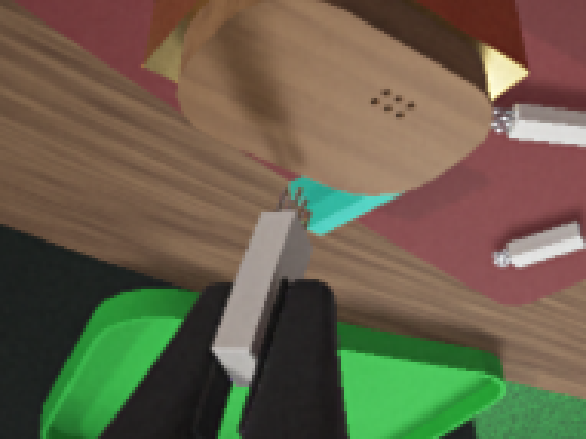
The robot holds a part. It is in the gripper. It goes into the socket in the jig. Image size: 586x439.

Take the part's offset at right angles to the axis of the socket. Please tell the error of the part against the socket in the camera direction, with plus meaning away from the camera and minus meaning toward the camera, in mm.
+19.8 mm
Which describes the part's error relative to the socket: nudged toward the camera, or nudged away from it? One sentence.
It's nudged away from the camera.
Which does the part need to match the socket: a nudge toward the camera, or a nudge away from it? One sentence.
It needs a nudge toward the camera.
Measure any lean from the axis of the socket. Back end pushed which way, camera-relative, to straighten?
Away from the camera.
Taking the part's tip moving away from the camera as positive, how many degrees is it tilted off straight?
12°
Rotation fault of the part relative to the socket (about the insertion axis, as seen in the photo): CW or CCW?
CW
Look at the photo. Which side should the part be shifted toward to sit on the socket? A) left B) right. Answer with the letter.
B
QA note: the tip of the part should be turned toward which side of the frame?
Left
